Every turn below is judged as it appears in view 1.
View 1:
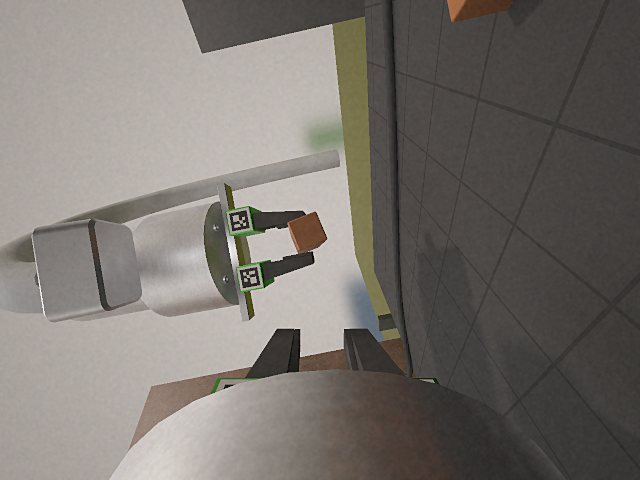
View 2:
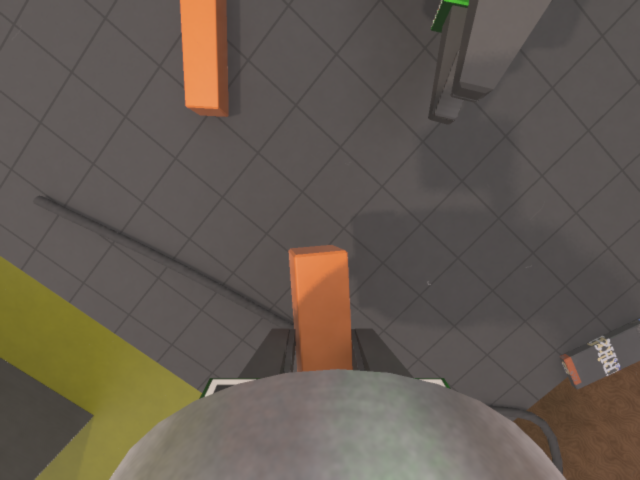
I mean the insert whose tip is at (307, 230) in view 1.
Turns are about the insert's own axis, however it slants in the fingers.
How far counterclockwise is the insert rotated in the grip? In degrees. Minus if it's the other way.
12
